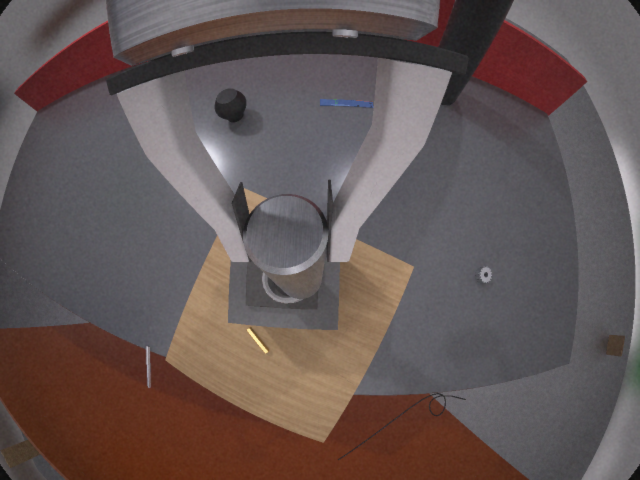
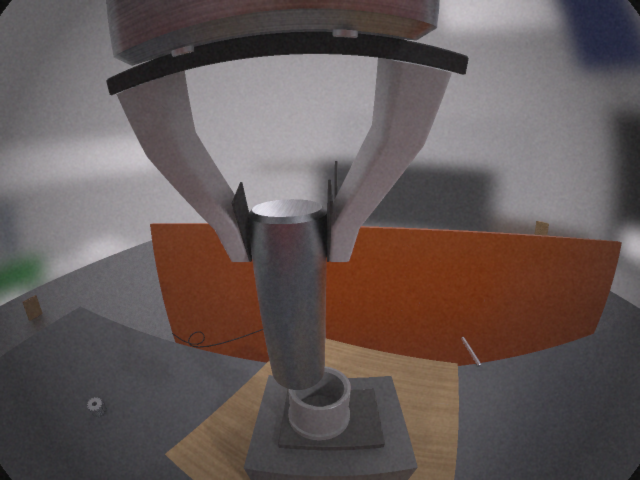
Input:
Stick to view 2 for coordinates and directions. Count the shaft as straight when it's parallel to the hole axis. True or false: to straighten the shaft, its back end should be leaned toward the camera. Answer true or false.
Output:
false
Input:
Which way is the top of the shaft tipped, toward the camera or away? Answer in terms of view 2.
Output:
toward
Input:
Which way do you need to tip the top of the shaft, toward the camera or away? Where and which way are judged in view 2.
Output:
away
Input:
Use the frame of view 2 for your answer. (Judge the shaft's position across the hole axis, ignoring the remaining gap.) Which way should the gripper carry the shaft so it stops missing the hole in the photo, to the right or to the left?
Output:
It should carry it to the right.
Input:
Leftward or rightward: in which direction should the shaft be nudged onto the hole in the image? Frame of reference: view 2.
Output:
Rightward
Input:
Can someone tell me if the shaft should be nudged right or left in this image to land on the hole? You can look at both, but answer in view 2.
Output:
It should be nudged right.
